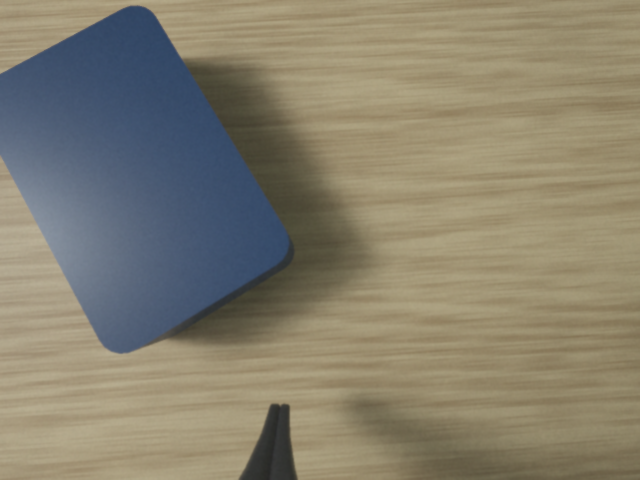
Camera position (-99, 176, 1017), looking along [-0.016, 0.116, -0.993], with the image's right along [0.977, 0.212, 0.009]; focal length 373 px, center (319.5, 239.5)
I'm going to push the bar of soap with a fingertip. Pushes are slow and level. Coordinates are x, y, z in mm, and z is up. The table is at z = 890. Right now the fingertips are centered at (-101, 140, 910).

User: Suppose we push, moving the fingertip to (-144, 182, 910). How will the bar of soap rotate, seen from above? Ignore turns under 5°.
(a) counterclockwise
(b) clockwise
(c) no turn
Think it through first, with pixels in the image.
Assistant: The push goes from (280, 414) to (167, 230).
In the image, it goes mostly up.
The center of mass is at (149, 182). Projected to the push's height, it's at (139, 175).
The push's line passes through the center of mass.
Pushing up, through the center of mass, slides it with almost no turn.
Answer: c
